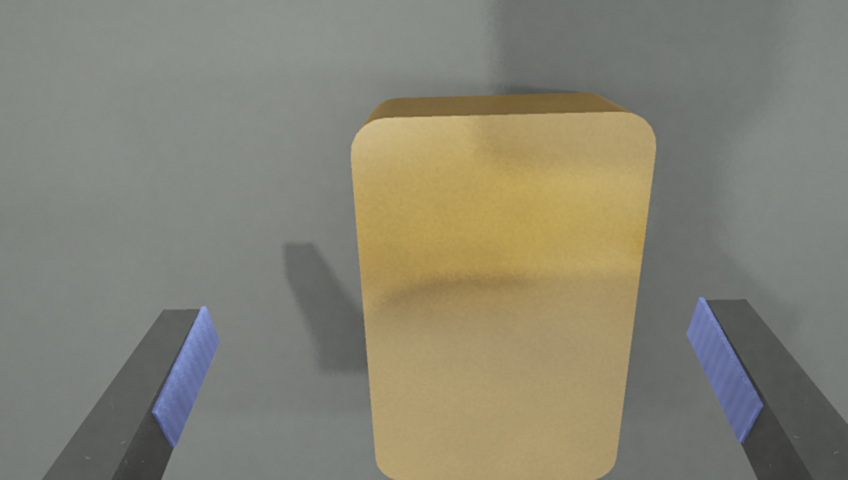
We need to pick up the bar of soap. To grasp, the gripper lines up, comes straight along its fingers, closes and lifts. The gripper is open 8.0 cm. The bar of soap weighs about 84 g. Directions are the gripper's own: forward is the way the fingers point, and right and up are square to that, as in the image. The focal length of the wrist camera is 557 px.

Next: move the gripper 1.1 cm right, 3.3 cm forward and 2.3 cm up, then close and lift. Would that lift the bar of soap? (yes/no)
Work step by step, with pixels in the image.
Open fingertips: (290, 113) and (714, 99)
Their height above the table: 1.3 cm
Way in: clear.
The fingers overlap it by 1.3 cm from their tips.
Width at the pads: 5.2 cm
Once gripped, the pads press on it head-on.
Weight: about 84 g
Center of mass: (492, 295)
The pads can hold that.
Answer: yes
